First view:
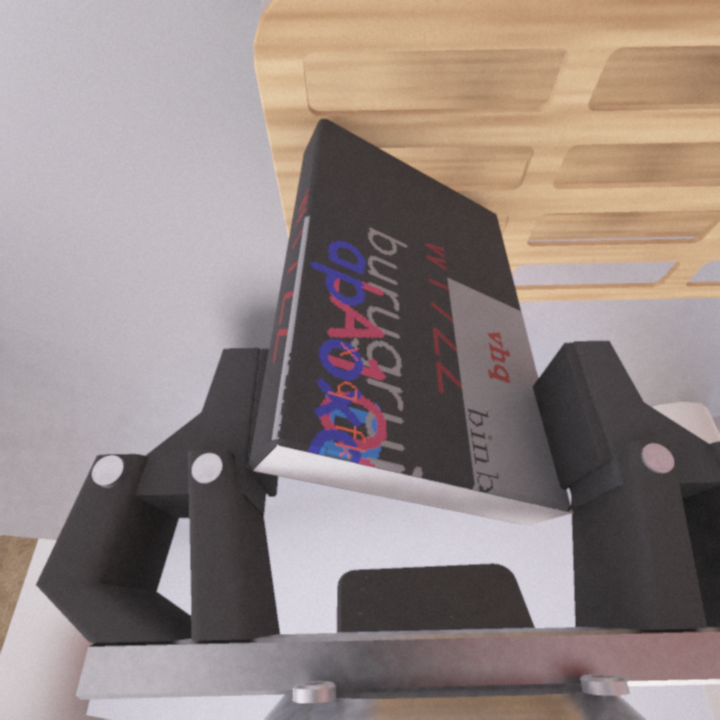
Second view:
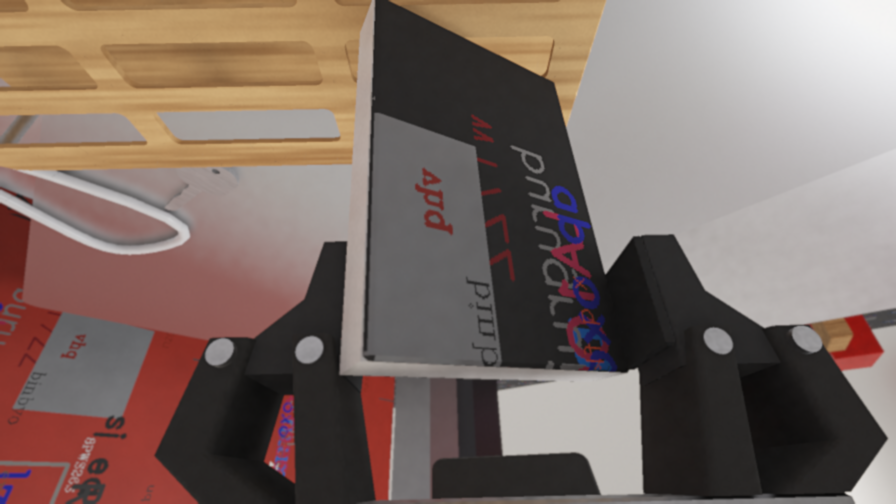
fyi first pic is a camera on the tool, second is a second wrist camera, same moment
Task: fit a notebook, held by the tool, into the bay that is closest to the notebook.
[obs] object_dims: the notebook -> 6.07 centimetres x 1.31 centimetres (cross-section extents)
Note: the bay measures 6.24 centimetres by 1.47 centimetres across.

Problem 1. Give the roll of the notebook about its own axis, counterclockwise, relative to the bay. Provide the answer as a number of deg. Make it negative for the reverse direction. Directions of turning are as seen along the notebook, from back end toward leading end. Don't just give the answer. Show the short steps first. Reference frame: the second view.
Across its leading end, its midline runs from [368, 15] to [542, 96]
Matched to the bay, that would run from [364, 65] to [565, 56]
So it's rolled about 29° clockwise
Answer: -29

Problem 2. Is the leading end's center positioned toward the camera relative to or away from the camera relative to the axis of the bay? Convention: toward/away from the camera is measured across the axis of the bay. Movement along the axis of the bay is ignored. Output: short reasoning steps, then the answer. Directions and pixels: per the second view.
The second view: leading end at [465, 60], bay at [449, 61]
The first view: leading end at [406, 187], bay at [421, 170]
Let g be the gap along the axis, d the offset away from the second view's camera, and s the offset to the right in the second view
s ≈ 4.8 mm
In the second view it looks 0.1 mm out along the axis: 0.54 g + 0.84 d - 0.03 s = 0.1
In the first view it looks 3.4 mm out along the axis: 0.6 g - 0.79 d - 0.14 s = 3.4
Solving: g = 3.9 mm, d = -2.2 mm
Answer: Toward

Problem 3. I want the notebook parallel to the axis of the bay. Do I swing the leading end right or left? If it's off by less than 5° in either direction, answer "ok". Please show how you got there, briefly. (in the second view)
Leading end at [465, 60]
50 mm back along its center line: [482, 201]
If it were straight, that would be at [475, 191]
The difference has a component of 7.7 px right
At about 4.26 px/mm, that's 7.7 / 4.26 = 1.8 mm
Its back end leans asin(1.8 / 50) = 2° that way, so its leading end points left
Answer: ok

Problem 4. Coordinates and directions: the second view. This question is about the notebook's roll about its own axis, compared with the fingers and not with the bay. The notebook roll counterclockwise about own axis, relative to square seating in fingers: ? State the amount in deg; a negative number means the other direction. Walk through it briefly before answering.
Across its leading end, its midline runs from [368, 15] to [542, 96]
Square in the fingers, that would run from [364, 65] to [565, 56]
So it's rolled about 29° clockwise
Answer: -29

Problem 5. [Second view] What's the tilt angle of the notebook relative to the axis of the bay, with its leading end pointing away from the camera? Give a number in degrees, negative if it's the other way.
-5

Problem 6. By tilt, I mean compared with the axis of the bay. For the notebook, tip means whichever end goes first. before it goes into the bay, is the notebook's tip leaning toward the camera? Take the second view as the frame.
yes

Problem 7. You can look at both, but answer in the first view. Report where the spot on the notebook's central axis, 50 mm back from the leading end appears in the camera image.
[414, 317]

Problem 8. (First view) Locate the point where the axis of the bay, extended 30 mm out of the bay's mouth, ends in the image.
[432, 245]

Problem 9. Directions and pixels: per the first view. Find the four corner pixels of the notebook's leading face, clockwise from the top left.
[321, 117], [497, 215], [472, 241], [303, 154]

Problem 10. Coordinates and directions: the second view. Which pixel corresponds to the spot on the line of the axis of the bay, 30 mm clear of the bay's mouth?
[452, 129]

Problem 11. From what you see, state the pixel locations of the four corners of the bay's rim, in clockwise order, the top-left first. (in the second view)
[342, 39], [556, 36], [546, 80], [353, 84]

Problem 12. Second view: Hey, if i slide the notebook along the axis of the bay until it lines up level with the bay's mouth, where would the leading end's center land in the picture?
[465, 53]

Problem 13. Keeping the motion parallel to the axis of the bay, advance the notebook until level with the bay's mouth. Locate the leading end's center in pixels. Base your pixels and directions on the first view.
[405, 178]

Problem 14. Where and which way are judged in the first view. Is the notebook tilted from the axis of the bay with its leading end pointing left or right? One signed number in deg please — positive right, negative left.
1
